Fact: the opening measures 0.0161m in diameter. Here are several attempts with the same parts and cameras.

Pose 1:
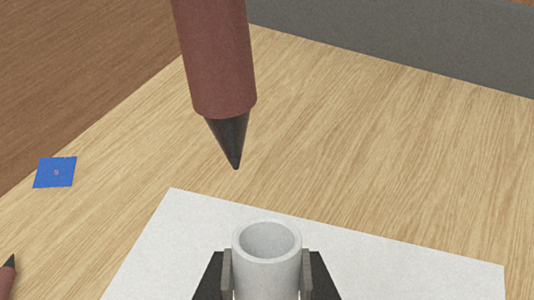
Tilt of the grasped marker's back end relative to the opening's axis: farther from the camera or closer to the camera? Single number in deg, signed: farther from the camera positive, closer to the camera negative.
-3.2
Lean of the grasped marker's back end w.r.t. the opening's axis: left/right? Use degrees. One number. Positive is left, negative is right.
5.7

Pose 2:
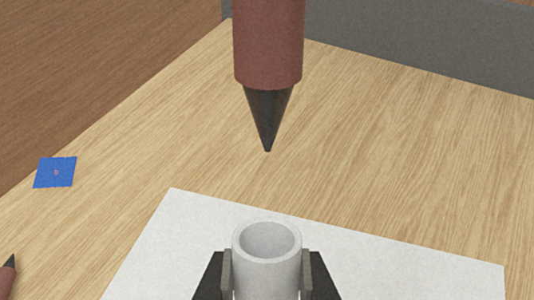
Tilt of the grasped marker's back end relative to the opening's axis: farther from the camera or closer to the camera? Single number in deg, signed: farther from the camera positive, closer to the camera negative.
0.0
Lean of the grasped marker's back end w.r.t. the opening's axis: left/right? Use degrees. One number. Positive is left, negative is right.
0.0

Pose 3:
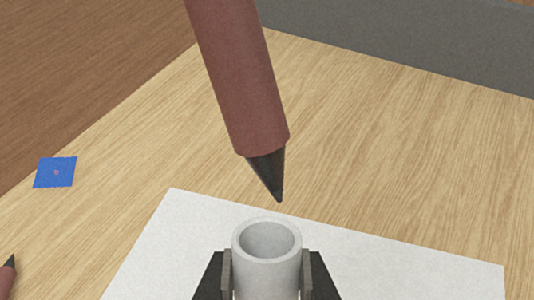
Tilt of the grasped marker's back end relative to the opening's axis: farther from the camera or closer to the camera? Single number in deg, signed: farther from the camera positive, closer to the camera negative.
2.7
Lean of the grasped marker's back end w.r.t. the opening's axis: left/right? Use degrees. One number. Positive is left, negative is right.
15.1

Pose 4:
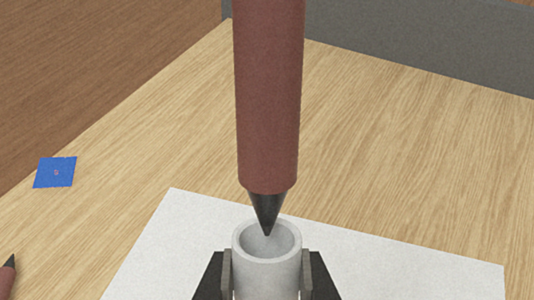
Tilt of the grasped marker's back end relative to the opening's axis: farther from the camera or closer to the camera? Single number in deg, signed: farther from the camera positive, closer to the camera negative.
0.0
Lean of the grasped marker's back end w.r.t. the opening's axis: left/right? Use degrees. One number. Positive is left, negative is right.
0.0

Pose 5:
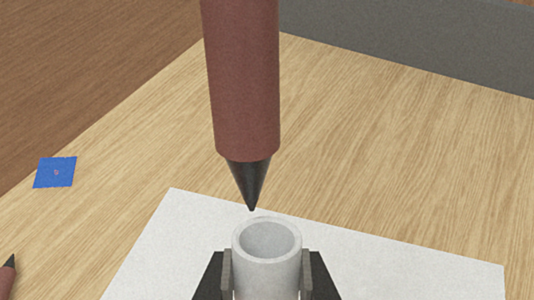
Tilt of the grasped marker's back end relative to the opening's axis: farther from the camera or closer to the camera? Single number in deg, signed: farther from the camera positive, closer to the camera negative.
-0.4
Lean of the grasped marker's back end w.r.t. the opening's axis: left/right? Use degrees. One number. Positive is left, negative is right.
2.0
